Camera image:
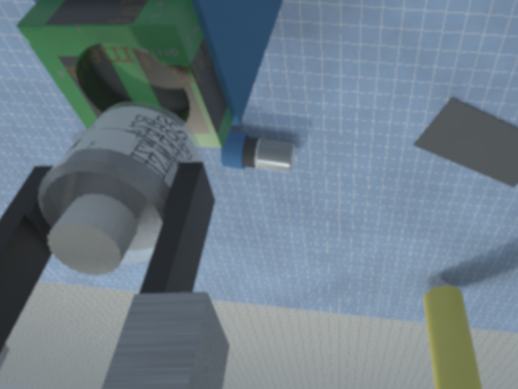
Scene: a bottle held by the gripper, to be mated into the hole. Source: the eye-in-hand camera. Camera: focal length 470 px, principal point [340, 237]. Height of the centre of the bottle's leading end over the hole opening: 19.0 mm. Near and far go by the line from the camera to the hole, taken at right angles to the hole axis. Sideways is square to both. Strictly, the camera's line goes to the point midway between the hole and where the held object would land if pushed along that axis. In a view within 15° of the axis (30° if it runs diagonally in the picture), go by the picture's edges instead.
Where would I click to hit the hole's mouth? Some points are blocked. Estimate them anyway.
[134, 93]
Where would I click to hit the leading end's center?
[151, 148]
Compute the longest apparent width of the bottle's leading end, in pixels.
100
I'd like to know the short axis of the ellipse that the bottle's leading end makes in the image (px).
75
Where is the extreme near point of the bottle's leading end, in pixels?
[171, 114]
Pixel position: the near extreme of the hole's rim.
[151, 56]
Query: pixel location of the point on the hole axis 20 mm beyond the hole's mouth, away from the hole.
[111, 133]
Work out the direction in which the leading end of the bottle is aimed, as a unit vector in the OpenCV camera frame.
[0.00, -0.63, 0.78]
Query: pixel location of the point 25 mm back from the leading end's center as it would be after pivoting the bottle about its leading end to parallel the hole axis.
[122, 207]
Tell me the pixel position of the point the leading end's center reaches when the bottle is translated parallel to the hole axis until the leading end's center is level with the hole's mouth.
[169, 110]
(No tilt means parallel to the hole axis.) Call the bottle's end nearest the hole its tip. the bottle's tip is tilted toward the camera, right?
no
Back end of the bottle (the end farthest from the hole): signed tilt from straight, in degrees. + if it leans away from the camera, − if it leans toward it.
-17°
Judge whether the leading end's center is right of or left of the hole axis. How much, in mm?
12.3 mm right
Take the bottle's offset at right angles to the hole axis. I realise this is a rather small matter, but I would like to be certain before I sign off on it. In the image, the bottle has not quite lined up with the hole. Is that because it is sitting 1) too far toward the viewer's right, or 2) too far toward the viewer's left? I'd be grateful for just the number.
1
